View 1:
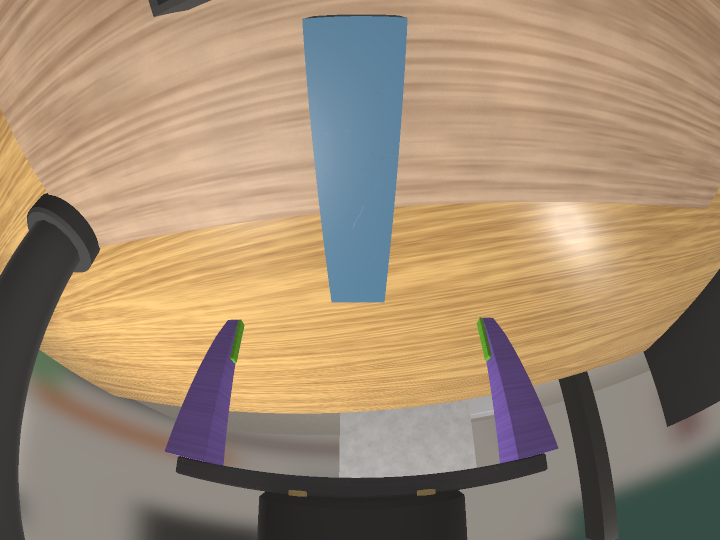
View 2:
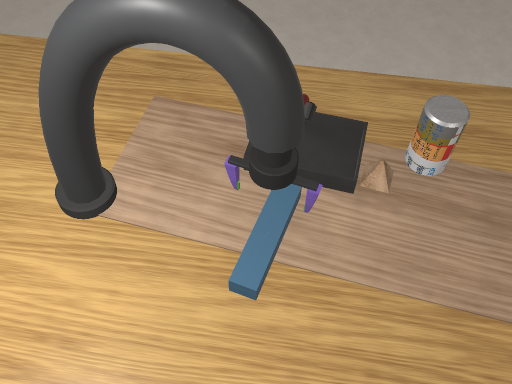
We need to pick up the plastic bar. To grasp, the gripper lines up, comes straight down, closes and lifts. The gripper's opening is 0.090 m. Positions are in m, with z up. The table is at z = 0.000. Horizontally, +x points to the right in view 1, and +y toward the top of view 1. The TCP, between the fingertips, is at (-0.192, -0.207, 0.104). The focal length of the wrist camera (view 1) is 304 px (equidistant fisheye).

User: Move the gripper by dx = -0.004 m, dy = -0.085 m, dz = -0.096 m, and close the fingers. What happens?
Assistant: It's held firmly, and lifts cleanly.
